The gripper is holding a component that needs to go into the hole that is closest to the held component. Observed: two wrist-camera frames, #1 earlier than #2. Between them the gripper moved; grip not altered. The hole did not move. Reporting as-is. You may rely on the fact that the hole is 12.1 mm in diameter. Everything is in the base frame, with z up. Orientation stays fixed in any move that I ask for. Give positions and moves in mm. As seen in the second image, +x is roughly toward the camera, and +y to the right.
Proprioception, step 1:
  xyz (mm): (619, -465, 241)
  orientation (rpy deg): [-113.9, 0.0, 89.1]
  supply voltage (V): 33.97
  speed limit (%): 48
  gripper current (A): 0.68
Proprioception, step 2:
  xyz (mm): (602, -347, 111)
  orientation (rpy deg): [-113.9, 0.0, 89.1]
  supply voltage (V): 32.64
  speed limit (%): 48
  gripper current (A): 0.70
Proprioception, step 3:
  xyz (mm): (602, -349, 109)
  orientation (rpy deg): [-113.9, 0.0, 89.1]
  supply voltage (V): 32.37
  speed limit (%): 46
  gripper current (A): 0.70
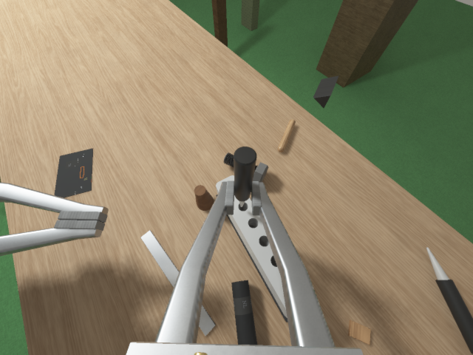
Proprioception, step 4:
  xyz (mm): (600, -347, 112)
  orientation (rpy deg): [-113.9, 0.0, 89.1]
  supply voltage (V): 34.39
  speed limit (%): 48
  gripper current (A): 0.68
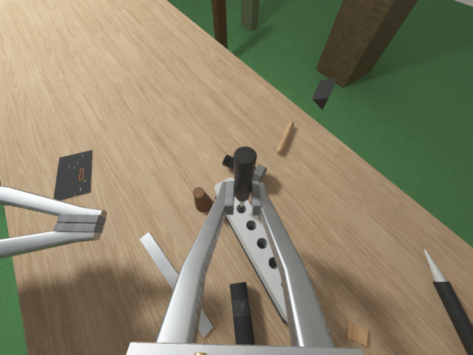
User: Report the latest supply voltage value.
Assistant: 34.39 V
